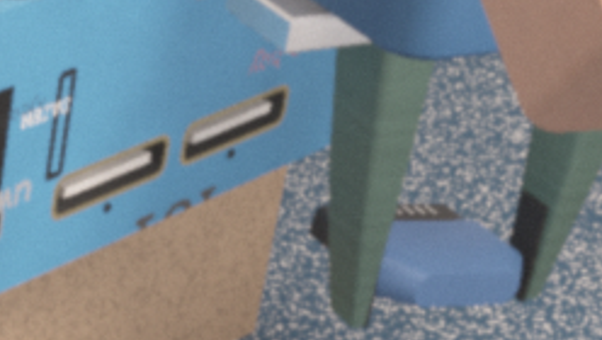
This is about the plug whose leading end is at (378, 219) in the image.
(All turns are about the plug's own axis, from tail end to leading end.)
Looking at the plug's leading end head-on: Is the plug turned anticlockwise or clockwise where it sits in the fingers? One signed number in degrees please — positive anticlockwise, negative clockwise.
7

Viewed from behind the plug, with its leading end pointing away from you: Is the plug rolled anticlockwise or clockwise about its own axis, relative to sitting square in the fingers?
Clockwise

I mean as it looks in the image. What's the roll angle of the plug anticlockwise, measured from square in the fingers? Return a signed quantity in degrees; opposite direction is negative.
-7
